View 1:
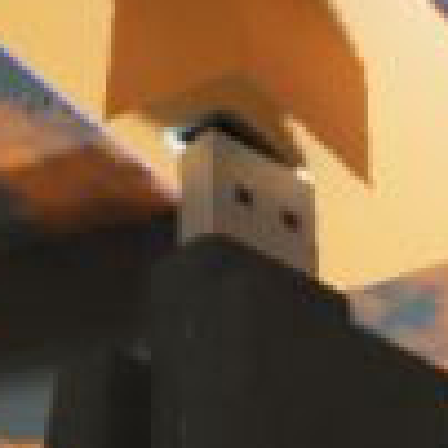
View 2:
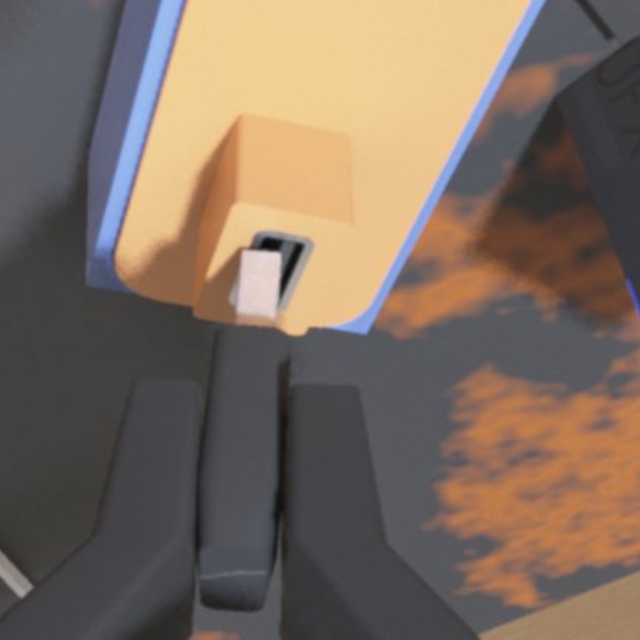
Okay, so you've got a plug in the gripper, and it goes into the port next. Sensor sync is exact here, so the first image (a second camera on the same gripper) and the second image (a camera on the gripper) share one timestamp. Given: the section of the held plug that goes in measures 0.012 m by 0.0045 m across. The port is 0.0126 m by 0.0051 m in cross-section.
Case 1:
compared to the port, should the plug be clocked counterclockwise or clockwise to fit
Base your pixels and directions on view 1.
clockwise
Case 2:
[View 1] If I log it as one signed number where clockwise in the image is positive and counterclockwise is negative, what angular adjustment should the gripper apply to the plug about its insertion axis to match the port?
13°
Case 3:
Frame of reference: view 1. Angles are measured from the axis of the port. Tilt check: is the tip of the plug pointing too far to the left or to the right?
left
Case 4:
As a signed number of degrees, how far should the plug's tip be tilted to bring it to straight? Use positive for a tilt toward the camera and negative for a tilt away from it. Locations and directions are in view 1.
+2°
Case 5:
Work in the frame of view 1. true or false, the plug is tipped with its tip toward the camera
false
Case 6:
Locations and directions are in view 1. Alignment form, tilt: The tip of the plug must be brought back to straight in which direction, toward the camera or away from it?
The tip must be brought back 2° toward the camera.
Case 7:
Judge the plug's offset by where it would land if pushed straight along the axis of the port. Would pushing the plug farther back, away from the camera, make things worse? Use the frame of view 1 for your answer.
No
